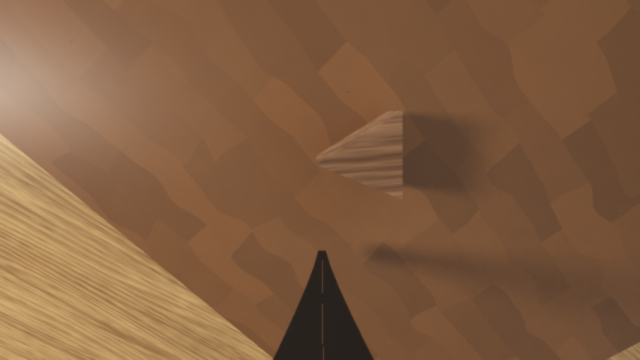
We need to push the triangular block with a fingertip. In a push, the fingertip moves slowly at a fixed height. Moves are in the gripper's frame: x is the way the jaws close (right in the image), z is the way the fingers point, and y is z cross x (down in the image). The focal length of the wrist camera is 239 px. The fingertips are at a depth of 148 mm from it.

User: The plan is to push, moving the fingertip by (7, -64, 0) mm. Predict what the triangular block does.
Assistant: It slides, and turns clockwise by about 25° (seen from above).

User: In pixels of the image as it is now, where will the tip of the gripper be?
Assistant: (333, 155)

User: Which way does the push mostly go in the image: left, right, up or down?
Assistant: up

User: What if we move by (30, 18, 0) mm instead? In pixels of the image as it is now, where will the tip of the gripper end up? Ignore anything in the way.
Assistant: (369, 281)

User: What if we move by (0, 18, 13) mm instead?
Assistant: (322, 269)
